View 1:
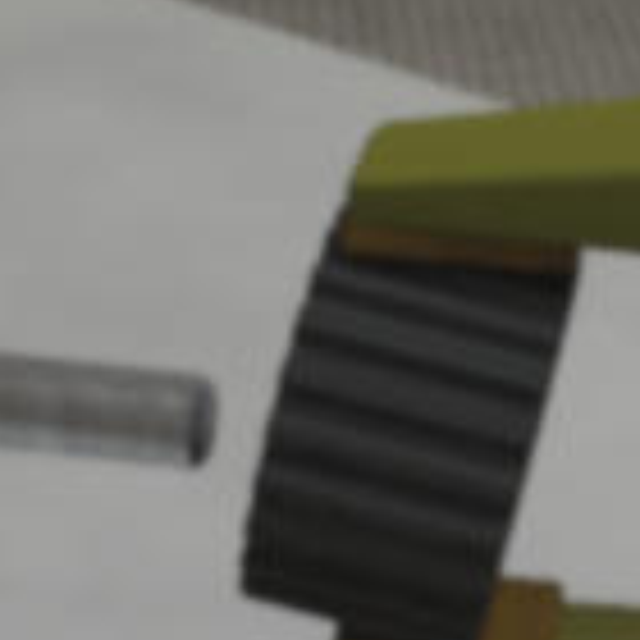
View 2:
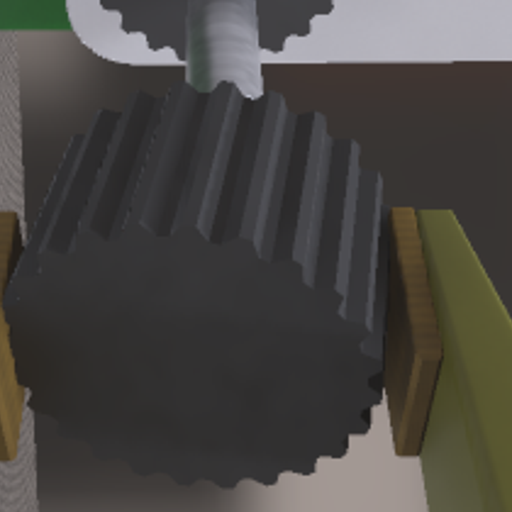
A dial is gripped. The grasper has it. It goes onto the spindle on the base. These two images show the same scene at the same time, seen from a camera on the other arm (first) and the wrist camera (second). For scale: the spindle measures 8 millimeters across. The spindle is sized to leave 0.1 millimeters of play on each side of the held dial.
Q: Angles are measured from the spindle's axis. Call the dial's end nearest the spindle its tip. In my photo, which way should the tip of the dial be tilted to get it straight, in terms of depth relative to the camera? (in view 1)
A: Away from the camera

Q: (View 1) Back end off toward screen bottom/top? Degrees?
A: Toward screen bottom, 9°

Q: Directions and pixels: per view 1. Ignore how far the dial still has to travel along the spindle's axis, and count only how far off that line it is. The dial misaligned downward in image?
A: No

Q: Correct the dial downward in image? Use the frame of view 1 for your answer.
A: Yes

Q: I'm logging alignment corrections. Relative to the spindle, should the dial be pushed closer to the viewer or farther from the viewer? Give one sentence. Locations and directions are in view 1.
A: It should be pushed closer to the viewer.

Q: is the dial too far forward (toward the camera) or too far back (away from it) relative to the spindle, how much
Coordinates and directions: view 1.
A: too far back, 7.5 mm

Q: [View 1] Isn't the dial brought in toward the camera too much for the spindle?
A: No
